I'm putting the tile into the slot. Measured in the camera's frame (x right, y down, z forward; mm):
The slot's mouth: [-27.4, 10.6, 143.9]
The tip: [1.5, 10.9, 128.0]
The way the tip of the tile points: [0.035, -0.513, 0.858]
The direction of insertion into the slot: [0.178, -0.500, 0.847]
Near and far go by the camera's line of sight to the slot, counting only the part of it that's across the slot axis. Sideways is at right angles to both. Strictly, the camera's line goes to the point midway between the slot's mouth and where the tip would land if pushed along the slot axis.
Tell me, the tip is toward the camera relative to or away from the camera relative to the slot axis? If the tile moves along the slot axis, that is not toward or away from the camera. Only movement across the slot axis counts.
Toward
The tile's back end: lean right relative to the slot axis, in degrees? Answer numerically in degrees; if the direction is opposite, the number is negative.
+8
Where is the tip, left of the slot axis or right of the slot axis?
Right
